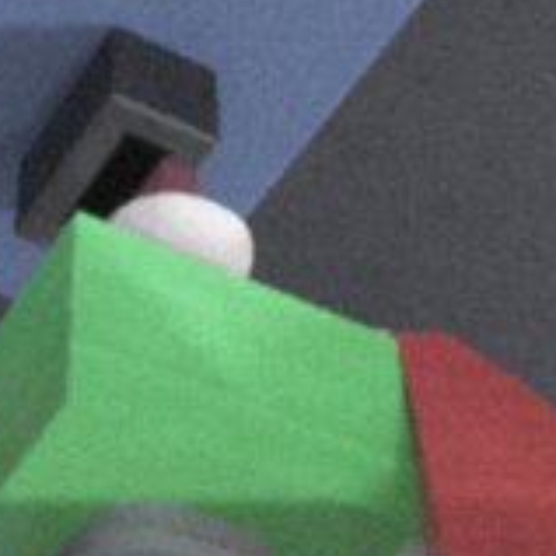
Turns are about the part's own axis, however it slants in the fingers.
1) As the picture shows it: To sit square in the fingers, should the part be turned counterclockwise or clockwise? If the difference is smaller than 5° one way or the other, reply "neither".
counterclockwise
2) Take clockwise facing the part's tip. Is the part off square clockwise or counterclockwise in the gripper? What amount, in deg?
counterclockwise, 28.4°
